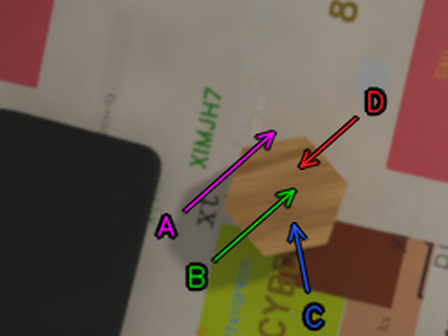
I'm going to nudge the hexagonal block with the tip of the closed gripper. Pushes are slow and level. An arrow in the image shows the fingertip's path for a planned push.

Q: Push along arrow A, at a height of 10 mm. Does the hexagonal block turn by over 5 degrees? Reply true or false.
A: true
